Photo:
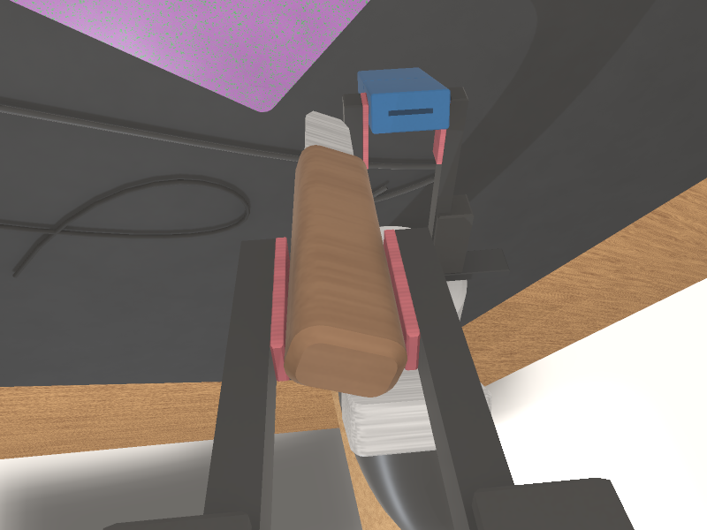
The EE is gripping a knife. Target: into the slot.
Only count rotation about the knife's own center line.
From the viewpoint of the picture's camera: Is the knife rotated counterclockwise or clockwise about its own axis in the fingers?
Clockwise

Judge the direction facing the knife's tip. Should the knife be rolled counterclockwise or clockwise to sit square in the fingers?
Clockwise
